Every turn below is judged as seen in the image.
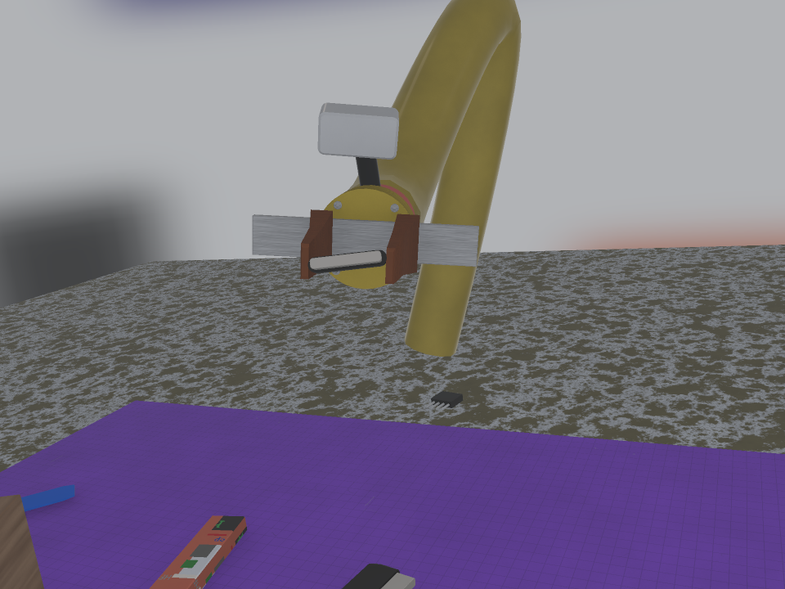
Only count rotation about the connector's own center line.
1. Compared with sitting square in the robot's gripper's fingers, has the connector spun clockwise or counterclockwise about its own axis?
Counterclockwise

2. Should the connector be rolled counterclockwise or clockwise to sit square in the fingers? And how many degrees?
9.8° clockwise
